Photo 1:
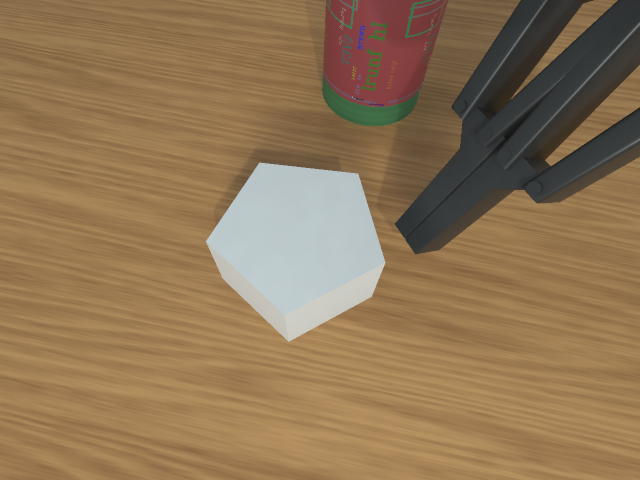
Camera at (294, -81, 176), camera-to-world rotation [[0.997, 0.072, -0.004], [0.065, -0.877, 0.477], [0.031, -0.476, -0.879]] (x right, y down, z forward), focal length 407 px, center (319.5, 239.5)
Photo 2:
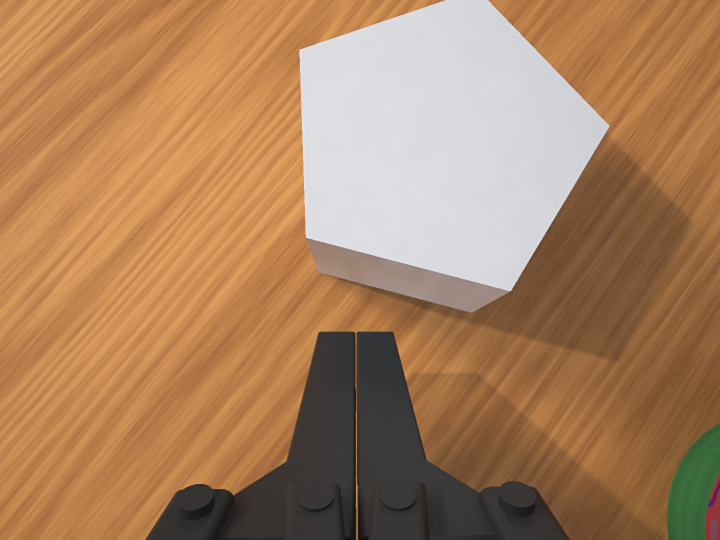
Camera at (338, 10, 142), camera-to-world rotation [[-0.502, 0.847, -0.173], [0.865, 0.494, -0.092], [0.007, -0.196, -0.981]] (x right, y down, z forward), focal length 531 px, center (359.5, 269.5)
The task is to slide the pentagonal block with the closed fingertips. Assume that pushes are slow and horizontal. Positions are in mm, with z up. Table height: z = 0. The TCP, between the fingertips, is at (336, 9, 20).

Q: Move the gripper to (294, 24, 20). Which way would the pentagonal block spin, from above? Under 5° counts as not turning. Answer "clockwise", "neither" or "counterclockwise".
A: counterclockwise
